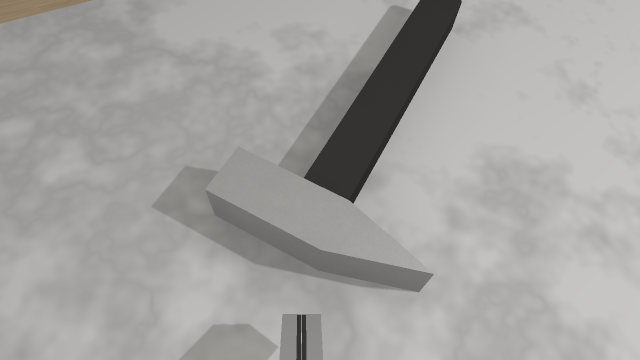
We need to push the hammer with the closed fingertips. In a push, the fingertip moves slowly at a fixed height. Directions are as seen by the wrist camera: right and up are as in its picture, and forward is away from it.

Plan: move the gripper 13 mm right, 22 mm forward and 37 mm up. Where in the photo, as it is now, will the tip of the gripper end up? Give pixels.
(336, 216)

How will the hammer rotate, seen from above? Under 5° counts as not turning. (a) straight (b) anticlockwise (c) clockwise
b

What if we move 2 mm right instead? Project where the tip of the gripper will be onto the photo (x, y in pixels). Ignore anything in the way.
(306, 328)

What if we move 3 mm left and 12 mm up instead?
(293, 293)
